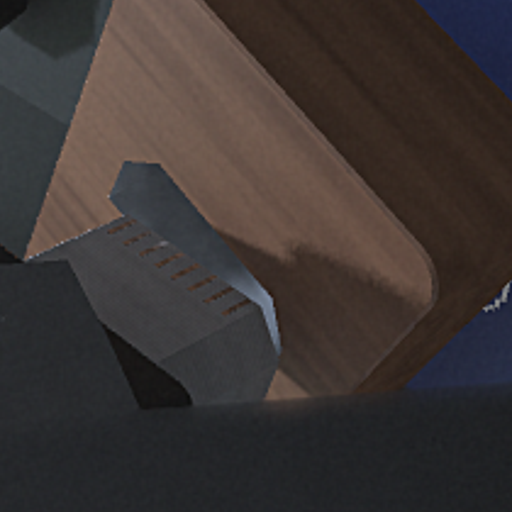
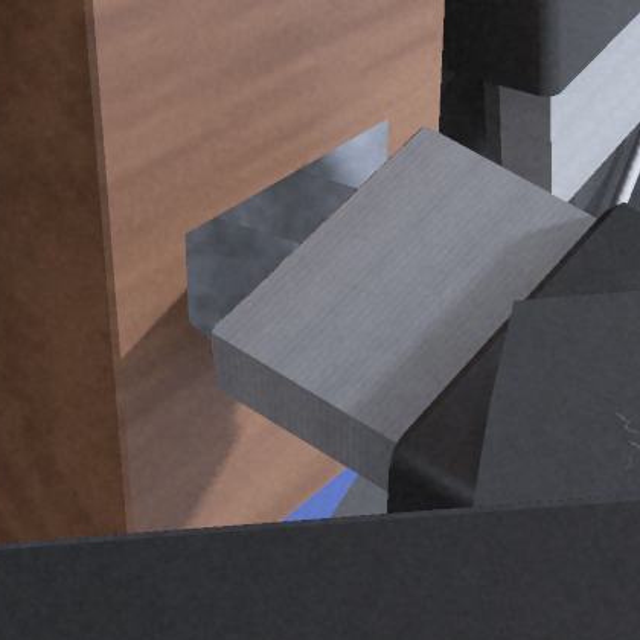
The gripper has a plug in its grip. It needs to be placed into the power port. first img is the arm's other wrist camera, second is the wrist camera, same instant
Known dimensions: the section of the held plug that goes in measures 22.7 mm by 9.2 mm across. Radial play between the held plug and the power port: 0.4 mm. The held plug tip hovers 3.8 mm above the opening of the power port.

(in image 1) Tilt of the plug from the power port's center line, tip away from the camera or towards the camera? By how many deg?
12° away
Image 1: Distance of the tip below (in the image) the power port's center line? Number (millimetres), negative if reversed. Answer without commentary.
2
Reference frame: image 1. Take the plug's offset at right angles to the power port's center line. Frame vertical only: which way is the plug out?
Toward the bottom
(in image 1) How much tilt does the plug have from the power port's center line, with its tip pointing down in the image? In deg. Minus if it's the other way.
2
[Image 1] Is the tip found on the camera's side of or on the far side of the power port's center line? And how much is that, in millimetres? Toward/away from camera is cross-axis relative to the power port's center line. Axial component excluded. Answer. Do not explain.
1 mm to the camera's side
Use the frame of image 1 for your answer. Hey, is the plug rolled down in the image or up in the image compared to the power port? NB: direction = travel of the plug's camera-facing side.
Up
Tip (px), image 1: (182, 298)
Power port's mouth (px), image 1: (197, 259)
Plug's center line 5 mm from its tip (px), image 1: (144, 317)
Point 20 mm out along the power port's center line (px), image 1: (23, 358)
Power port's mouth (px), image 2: (294, 240)
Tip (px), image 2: (321, 270)
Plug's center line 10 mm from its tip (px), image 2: (445, 341)
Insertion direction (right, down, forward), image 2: [-0.88, -0.33, 0.35]
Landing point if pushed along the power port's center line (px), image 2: (273, 254)
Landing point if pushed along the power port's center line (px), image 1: (214, 280)
